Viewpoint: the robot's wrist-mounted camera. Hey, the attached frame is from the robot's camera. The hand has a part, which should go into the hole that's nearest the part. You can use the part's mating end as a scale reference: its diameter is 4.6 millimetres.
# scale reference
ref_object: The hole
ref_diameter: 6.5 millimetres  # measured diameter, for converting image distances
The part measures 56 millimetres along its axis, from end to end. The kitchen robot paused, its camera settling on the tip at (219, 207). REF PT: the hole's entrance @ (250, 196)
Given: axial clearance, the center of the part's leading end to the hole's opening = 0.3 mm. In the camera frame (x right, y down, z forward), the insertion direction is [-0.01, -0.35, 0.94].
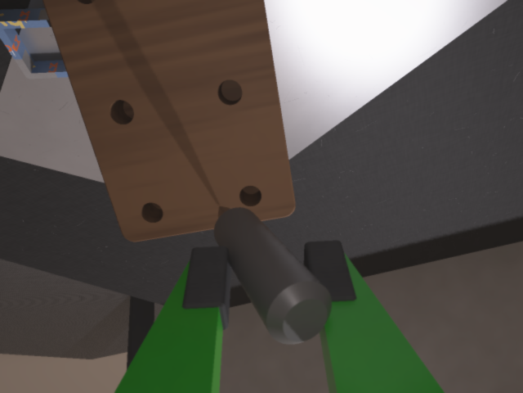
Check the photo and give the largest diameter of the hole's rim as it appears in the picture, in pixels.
22 px
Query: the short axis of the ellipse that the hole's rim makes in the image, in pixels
21 px
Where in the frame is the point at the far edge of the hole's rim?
(248, 206)
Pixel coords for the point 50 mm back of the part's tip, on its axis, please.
(290, 300)
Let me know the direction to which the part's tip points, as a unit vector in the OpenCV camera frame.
[-0.34, -0.30, 0.89]
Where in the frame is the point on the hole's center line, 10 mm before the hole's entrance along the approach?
(249, 209)
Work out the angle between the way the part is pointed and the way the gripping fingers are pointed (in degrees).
26°
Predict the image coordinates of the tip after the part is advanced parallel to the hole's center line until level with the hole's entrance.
(220, 206)
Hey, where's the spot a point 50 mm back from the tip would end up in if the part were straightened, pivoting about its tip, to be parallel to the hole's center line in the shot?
(191, 319)
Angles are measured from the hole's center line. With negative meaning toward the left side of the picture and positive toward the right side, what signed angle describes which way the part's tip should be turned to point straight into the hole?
+19°
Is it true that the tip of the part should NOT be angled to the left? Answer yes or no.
yes
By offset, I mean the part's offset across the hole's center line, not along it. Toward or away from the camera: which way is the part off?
Away from the camera
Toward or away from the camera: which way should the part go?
Toward the camera
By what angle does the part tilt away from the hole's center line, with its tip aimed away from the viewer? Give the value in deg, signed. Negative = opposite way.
+5
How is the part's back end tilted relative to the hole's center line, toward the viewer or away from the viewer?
Toward
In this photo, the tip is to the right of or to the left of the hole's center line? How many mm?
Left, 8.3 mm
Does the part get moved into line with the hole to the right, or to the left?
right
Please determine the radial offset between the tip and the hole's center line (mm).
9.6 mm
